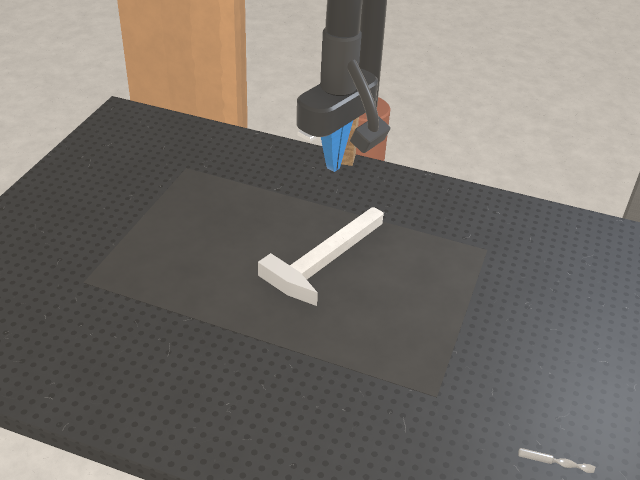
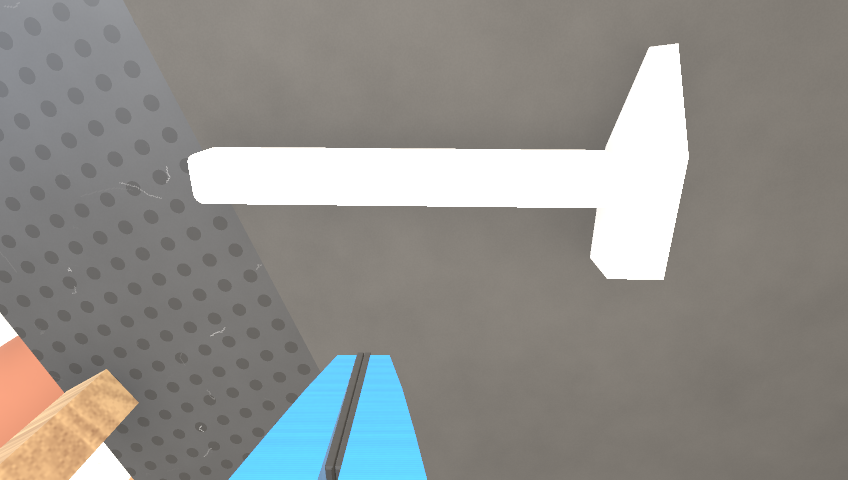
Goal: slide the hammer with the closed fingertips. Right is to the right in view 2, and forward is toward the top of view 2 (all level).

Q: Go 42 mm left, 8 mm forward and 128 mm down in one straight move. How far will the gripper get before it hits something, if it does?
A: About 123 mm
